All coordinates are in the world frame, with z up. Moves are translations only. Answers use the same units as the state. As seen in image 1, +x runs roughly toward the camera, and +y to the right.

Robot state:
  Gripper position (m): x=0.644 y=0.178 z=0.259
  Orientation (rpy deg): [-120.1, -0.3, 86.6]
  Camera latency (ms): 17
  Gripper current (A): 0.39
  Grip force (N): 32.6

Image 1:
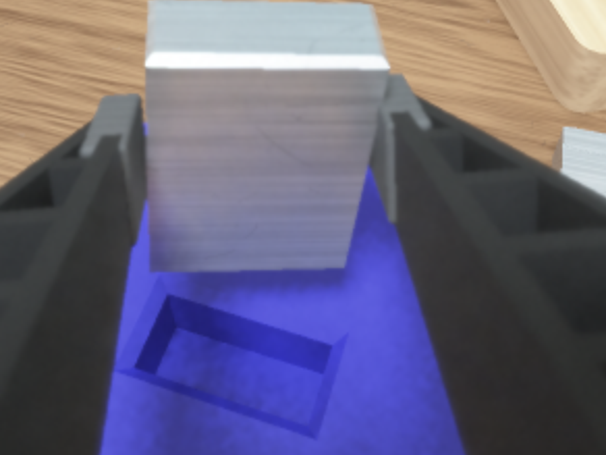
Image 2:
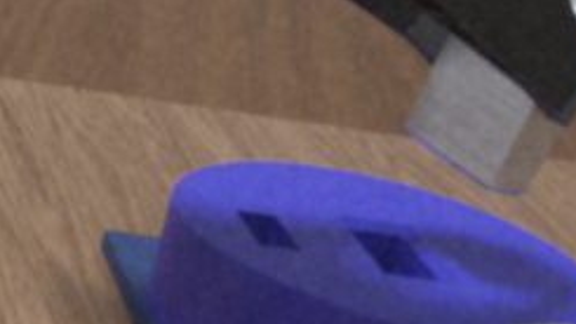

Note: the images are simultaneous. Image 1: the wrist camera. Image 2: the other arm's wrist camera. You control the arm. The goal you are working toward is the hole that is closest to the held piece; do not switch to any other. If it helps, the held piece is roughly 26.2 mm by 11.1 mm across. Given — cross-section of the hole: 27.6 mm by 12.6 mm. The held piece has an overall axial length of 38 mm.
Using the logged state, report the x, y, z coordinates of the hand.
x=0.644 y=0.178 z=0.259
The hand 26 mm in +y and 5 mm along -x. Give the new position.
x=0.639 y=0.204 z=0.259
